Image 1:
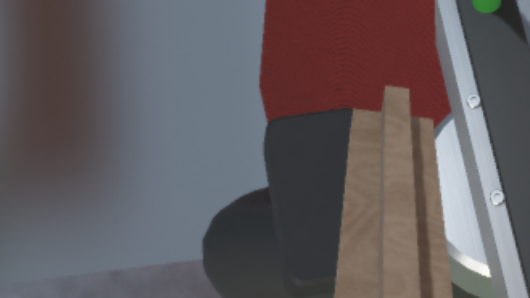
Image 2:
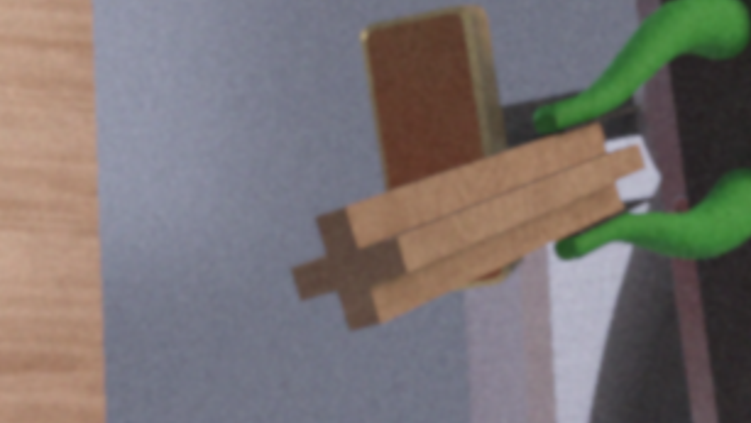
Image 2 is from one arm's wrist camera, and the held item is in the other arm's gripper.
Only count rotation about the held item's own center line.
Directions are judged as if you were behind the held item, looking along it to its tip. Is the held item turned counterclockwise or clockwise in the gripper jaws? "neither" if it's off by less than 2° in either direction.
clockwise
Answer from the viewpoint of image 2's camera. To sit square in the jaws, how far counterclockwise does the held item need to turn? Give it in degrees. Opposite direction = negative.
-8
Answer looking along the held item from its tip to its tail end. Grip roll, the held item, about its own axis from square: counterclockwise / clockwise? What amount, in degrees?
8° counterclockwise
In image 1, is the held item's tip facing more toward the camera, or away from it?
away
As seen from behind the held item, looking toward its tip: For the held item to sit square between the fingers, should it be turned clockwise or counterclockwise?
counterclockwise
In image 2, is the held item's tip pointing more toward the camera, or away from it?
toward
